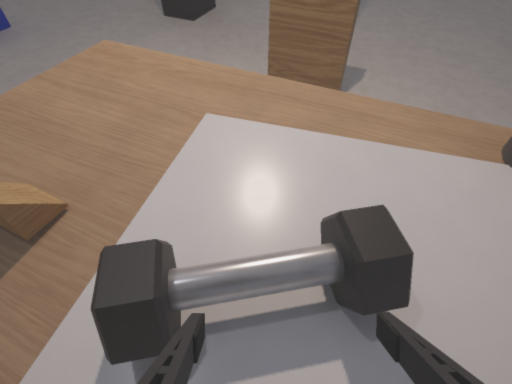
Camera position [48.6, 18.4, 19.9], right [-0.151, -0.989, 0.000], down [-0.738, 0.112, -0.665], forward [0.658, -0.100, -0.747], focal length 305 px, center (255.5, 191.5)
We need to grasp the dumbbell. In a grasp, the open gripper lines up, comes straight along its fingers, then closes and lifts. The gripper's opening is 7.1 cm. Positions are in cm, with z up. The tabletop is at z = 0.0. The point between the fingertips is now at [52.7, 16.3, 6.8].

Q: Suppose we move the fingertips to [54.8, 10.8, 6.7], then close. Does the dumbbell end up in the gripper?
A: No.
